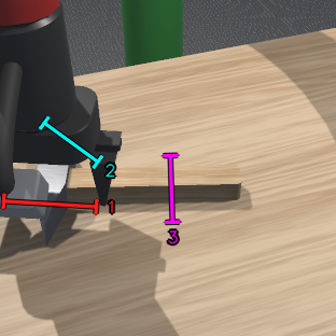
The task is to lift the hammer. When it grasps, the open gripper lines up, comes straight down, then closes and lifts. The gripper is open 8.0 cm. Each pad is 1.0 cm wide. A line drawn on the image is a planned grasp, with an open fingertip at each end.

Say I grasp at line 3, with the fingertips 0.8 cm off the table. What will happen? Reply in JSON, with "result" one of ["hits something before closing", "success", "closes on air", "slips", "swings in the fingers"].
{"result": "swings in the fingers"}
